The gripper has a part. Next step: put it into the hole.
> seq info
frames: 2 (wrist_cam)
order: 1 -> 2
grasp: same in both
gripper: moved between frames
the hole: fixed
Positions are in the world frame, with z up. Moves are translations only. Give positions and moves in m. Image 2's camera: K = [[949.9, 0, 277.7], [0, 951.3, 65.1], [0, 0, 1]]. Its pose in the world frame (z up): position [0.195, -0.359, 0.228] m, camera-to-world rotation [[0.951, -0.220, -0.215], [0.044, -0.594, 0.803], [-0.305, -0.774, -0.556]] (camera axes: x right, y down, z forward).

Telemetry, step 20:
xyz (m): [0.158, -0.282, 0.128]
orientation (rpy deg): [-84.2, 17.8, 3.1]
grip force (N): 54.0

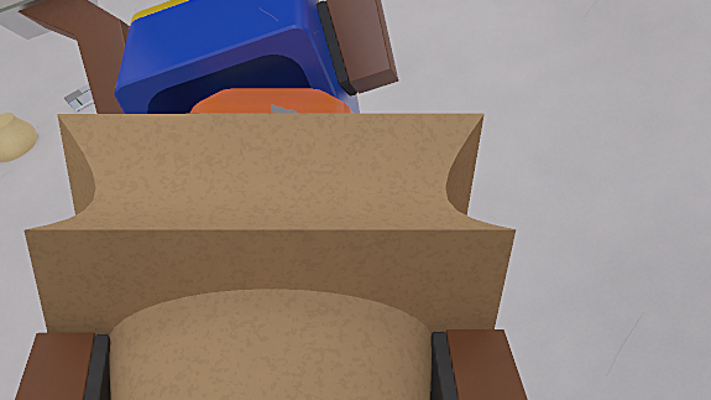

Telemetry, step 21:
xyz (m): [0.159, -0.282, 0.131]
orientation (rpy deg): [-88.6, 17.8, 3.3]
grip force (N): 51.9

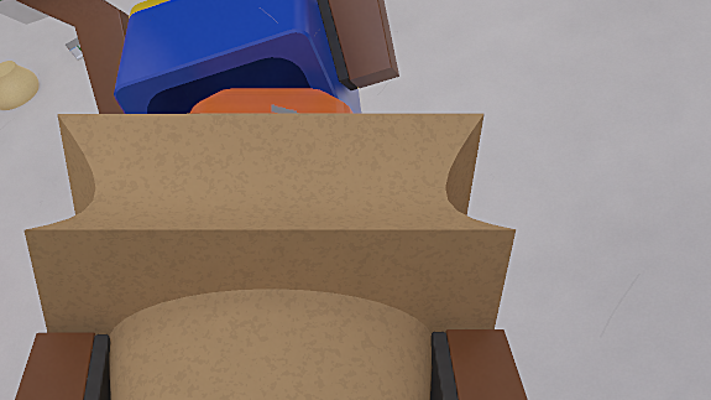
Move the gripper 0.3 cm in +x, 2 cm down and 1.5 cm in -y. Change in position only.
[0.003, -0.015, -0.020]
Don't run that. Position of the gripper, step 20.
[0.158, -0.282, 0.128]
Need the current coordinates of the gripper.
[0.159, -0.282, 0.131]
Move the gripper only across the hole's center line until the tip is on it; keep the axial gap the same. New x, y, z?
[0.154, -0.282, 0.131]
